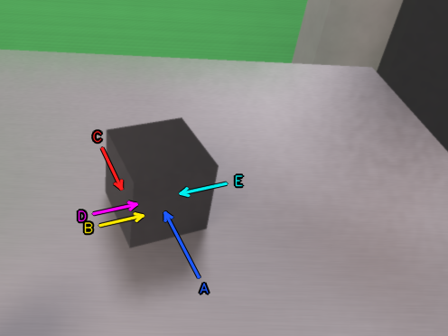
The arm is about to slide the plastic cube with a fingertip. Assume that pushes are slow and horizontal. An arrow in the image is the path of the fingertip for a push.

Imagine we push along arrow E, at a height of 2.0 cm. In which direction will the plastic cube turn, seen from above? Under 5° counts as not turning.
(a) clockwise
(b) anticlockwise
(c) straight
a
